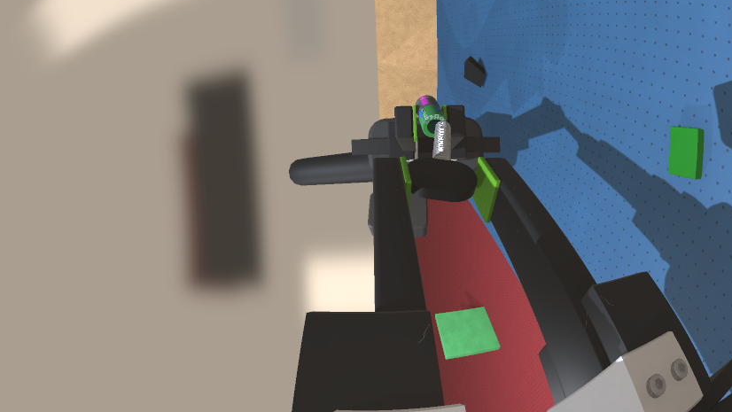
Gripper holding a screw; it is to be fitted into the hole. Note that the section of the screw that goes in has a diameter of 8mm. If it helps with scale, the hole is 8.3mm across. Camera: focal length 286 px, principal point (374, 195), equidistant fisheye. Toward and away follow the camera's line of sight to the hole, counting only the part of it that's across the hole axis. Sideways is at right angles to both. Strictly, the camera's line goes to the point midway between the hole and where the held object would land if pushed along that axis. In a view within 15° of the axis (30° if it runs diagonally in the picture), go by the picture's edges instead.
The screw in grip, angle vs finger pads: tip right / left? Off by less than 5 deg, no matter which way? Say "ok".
right
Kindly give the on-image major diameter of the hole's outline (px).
16
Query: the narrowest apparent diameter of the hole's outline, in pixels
14
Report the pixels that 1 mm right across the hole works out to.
2.0
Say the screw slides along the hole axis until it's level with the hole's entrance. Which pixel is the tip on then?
(442, 126)
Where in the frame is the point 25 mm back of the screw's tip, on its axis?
(441, 155)
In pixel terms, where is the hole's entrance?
(435, 126)
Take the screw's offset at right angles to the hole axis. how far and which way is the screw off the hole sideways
3 mm right
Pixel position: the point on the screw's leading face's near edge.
(440, 121)
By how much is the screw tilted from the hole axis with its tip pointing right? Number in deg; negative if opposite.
+12
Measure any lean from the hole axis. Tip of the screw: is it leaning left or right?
Right.
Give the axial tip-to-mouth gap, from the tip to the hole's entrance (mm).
1
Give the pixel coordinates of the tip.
(443, 127)
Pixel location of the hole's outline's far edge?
(438, 133)
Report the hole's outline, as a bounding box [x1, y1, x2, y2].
[427, 119, 443, 133]
